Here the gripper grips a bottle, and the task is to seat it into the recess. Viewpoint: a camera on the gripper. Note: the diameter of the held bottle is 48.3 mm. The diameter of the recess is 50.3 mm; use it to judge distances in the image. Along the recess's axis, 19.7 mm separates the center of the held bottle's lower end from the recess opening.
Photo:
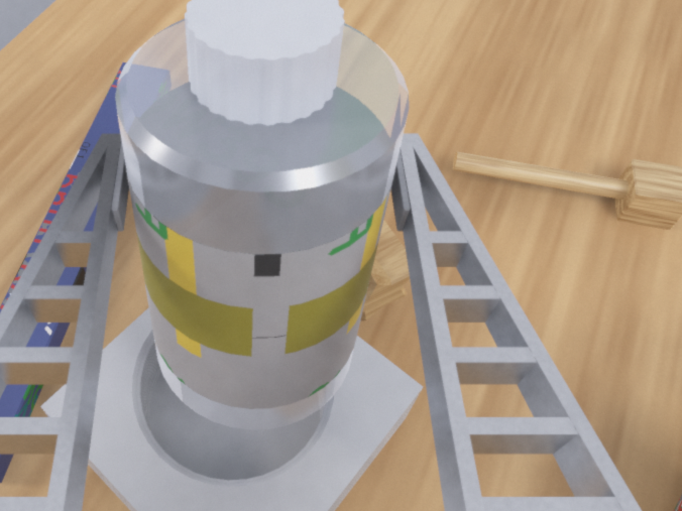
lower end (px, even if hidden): (254, 339)
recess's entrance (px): (233, 379)
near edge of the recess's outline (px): (234, 477)
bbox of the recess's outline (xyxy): [139, 295, 326, 477]
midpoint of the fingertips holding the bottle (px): (259, 145)
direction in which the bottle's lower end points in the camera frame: [-0.01, 0.70, 0.72]
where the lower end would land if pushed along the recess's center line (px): (253, 369)
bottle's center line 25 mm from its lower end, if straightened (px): (254, 291)
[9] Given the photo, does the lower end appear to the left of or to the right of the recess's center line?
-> right
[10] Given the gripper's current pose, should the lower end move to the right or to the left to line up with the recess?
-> left
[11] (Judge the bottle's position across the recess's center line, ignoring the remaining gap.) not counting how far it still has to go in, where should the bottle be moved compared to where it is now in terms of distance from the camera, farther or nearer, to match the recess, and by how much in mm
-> nearer, 2.5 mm
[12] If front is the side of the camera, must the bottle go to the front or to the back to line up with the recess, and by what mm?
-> To the front, 2.5 mm.
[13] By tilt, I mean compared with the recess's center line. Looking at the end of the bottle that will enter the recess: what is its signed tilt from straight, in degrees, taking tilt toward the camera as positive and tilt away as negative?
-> 7°
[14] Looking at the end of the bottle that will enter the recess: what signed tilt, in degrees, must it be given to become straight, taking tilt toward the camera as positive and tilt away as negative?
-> -7°
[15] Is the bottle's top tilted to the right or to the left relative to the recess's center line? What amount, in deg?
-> 1° right
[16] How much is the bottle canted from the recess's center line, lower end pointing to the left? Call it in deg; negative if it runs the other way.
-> 1
